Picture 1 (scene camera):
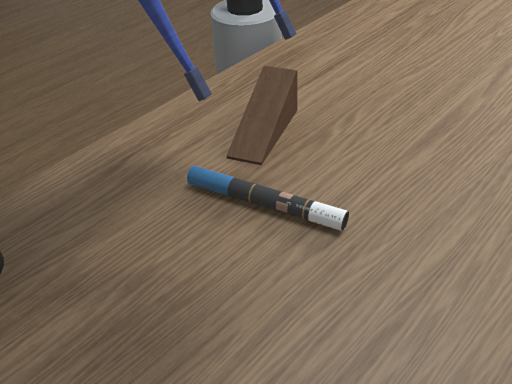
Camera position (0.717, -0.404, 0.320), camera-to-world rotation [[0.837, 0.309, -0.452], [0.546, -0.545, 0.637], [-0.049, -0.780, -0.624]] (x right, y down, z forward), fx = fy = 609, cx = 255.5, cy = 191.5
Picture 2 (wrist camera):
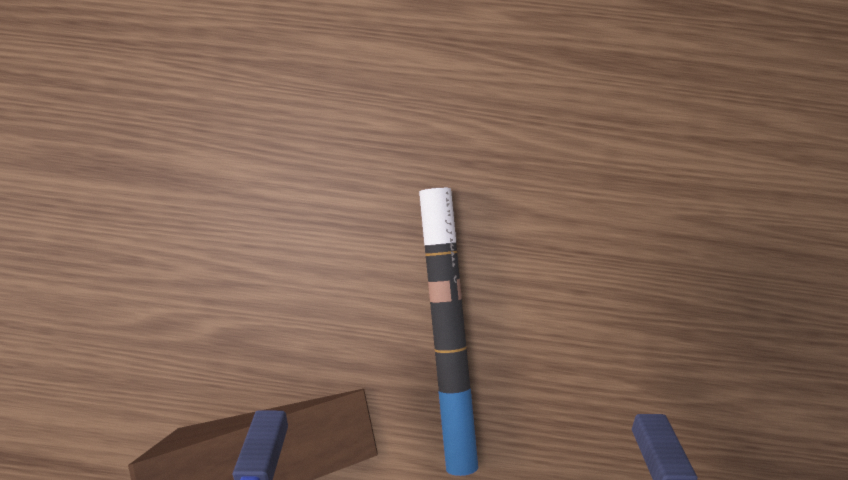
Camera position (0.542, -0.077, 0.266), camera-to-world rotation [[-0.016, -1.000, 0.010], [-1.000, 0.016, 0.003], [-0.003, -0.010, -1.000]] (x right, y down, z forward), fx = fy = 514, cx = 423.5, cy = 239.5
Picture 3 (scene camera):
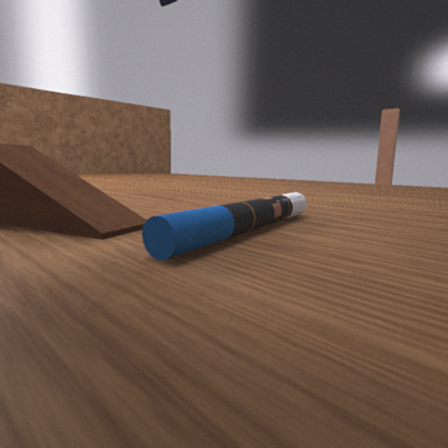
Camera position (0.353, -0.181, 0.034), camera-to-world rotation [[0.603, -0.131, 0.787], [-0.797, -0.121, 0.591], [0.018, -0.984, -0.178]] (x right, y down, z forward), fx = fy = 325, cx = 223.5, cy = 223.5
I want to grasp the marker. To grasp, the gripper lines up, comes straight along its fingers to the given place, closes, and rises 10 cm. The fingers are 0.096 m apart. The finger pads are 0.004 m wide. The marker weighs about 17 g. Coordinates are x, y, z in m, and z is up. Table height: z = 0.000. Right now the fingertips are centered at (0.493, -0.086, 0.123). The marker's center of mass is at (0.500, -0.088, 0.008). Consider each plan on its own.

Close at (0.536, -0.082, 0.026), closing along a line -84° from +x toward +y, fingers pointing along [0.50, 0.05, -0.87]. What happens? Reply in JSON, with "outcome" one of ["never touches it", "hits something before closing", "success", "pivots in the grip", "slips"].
{"outcome": "never touches it"}

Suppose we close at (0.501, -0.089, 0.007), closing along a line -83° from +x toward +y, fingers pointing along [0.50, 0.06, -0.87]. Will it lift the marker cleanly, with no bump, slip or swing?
Yes.

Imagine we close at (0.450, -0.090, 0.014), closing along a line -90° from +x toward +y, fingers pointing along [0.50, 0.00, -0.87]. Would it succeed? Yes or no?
No

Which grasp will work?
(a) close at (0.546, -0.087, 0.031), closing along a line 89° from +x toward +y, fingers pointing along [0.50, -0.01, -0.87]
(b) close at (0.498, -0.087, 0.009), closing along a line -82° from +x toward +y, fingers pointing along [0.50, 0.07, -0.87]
(b)

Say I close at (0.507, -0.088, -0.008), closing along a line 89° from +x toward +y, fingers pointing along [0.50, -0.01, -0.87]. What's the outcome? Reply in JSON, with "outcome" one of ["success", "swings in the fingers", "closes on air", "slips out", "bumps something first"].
{"outcome": "bumps something first"}
